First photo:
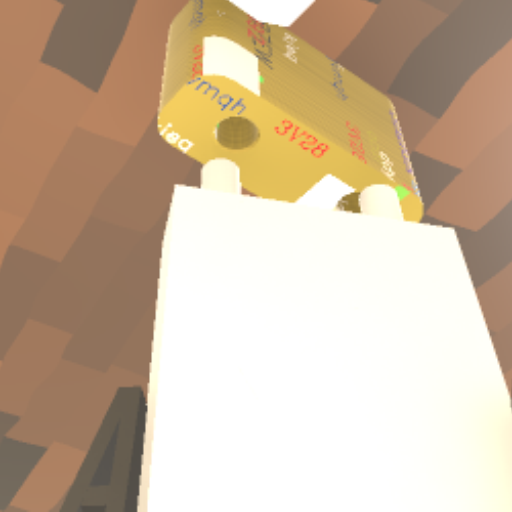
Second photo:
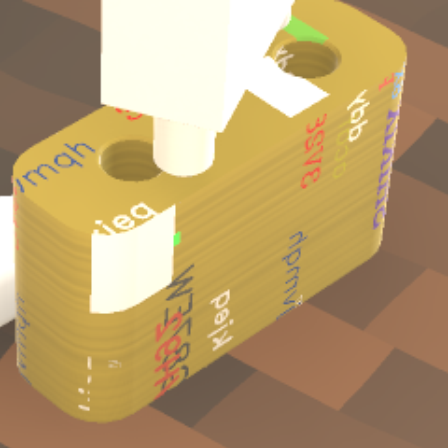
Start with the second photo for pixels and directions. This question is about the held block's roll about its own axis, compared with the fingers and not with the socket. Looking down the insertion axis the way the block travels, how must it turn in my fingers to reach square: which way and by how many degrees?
Counterclockwise, 18 degrees
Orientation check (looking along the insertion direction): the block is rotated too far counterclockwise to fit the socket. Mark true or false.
True
